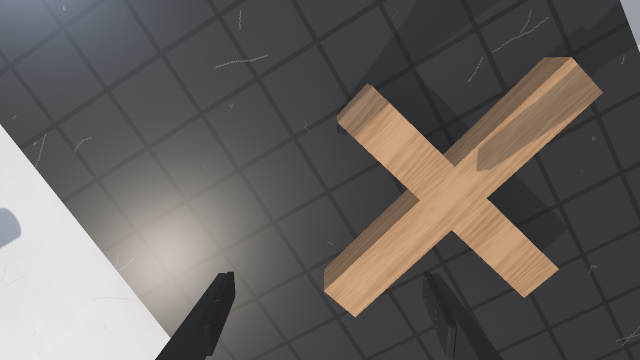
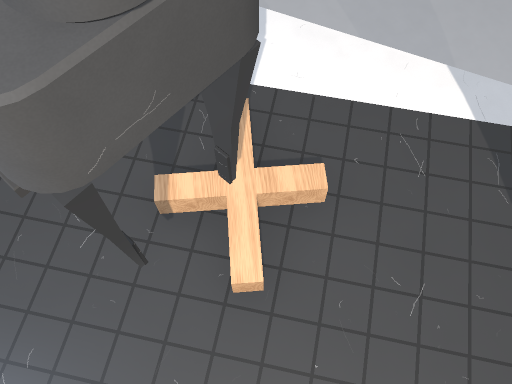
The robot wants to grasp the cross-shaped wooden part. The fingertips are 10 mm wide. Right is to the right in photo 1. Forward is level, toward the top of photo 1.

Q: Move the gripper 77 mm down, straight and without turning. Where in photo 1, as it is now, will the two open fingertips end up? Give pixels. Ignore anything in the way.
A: [266, 208] and [390, 208]

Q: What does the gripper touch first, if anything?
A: The cross-shaped wooden part

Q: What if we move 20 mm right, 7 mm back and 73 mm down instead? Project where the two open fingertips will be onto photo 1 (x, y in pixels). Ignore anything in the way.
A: [305, 223] and [429, 223]

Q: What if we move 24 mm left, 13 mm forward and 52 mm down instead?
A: [205, 199] and [346, 199]
